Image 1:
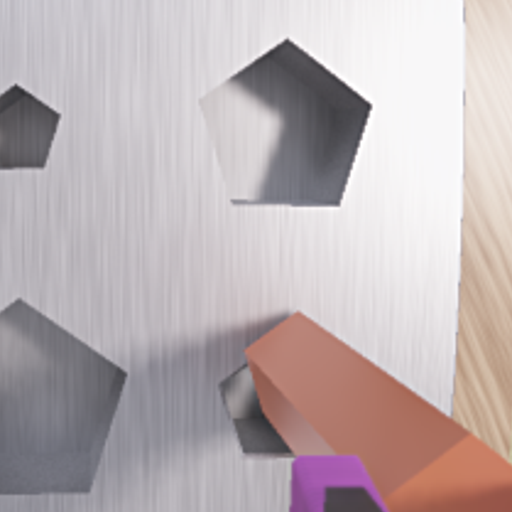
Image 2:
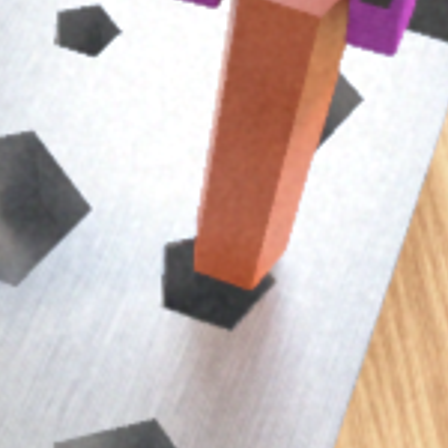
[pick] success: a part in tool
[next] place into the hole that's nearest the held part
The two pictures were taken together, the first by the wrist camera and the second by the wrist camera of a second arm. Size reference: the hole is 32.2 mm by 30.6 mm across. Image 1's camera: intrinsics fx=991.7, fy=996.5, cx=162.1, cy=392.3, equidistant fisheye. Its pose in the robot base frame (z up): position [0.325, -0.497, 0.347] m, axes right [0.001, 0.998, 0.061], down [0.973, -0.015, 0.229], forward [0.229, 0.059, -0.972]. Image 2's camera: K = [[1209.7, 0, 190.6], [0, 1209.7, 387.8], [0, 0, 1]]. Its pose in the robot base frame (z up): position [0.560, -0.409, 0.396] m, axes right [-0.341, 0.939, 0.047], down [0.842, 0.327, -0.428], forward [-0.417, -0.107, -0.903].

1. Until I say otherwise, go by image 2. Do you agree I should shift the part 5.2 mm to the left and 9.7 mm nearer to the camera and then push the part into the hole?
Yes. It's already straight, so go ahead.
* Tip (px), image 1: [296, 366]
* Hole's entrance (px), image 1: [282, 404]
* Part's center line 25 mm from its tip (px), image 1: [321, 389]
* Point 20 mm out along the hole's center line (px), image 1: [297, 424]
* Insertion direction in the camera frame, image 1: [-0.06, -0.23, 0.97]
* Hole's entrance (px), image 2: [213, 278]
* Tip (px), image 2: [236, 246]
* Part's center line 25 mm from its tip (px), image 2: [246, 199]
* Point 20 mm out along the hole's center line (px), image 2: [218, 240]
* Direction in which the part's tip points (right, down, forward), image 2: [-0.08, 0.41, 0.91]
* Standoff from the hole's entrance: 2.7 mm
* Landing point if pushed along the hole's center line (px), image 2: [235, 251]
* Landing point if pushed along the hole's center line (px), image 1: [294, 364]

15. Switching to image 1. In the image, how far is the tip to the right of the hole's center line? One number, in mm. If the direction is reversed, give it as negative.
2.9
